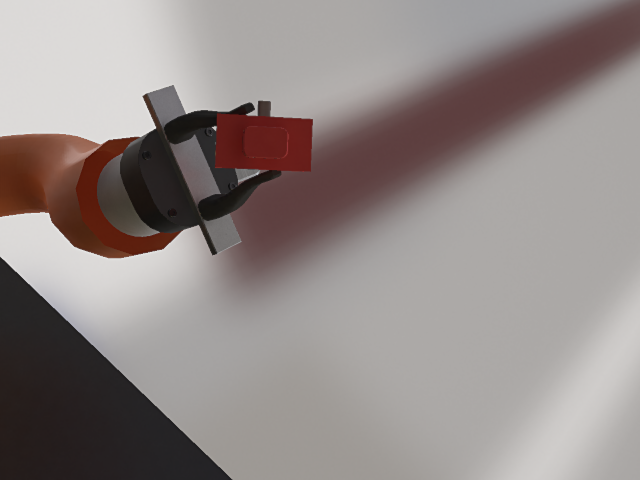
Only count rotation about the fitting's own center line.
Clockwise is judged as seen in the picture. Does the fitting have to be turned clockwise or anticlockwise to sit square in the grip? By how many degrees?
25° anticlockwise
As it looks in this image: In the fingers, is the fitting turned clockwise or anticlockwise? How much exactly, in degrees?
25° clockwise
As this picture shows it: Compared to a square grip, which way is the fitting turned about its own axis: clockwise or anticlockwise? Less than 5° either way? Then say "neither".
clockwise
